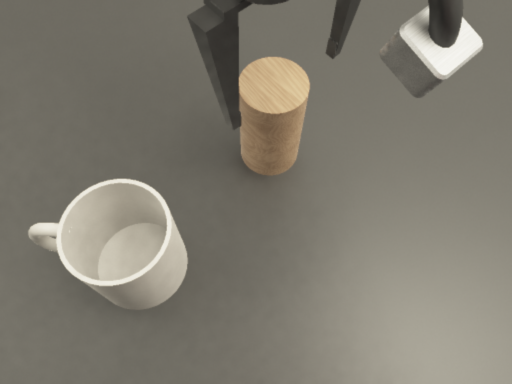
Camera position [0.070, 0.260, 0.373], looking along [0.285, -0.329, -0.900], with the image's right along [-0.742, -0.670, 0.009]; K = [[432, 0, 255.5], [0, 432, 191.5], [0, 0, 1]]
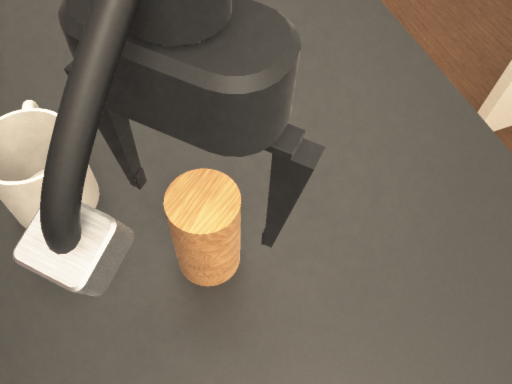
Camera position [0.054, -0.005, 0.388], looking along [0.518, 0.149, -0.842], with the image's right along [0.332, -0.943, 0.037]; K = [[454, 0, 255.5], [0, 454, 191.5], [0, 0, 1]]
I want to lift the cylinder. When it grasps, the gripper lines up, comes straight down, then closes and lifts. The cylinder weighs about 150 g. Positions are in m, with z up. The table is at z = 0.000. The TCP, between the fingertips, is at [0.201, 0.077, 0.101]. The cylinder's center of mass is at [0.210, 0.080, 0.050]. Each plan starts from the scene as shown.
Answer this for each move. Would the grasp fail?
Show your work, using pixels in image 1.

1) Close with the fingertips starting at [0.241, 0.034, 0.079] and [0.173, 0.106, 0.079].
Open fingertips: [280, 51] and [286, 145]
Their height above the table: 0.079 m
Way in: clear.
The fingers overlap it by 0.022 m from their tips.
Width at the pads: 0.055 m
Once gripped, the pads press on it about 10° from head-on.
Weight: about 150 g
Center of mass: [271, 121], 0.009 m horizontally from the middle of where it's gripped
The pads can hold that.
Answer: No.

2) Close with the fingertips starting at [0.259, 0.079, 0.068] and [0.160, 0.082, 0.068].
Open fingertips: [231, 78] and [315, 143]
Their height above the table: 0.068 m
Way in: clear.
The fingers overlap it by 0.033 m from their tips.
Width at the pads: 0.056 m
Once gripped, the pads press on it head-on.
Weight: about 150 g
Center of mass: [271, 121], 0.000 m horizontally from the middle of where it's gripped
The pads can hold that.
Answer: No.

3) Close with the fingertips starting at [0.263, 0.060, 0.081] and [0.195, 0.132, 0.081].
Open fingertips: [242, 53] and [243, 149]
Their height above the table: 0.081 m
Way in: clear.
The fingers overlap it by 0.020 m from their tips.
They meet a corner or a slope.
That's too steep for friction to hold.
Answer: Yes.

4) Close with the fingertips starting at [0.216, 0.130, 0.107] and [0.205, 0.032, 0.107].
Open fingertips: [223, 113] and [317, 47]
Their height above the table: 0.107 m
Way in: clear.
Between the pads: nothing. They close 0.006 m short of it.
Answer: Yes.

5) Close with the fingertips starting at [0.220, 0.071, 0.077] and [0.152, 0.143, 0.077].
Open fingertips: [269, 90] and [274, 194]
Their height above the table: 0.077 m
Way in: a finger hits the cylinder at [266, 69].
Answer: Yes.

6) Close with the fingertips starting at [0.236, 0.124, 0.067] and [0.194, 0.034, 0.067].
Open fingertips: [214, 124] and [318, 88]
Their height above the table: 0.067 m
Way in: clear.
The fingers overlap it by 0.034 m from their tips.
Width at the pads: 0.056 m
Once gripped, the pads press on it head-on.
Weight: about 150 g
Center of mass: [271, 121], 0.005 m horizontally from the middle of where it's gripped
The pads can hold that.
Answer: No.

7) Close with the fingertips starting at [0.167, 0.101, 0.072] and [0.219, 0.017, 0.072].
Open fingertips: [294, 151] and [310, 59]
Their height above the table: 0.072 m
Way in: clear.
The fingers overlap it by 0.029 m from their tips.
They meet a corner or a slope.
That's too steep for friction to hold.
Answer: Yes.

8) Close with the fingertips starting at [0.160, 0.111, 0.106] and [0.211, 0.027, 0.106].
Open fingertips: [297, 141] and [315, 41]
Their height above the table: 0.106 m
Way in: clear.
Between the pads: nothing. They close 0.005 m short of it.
Answer: Yes.
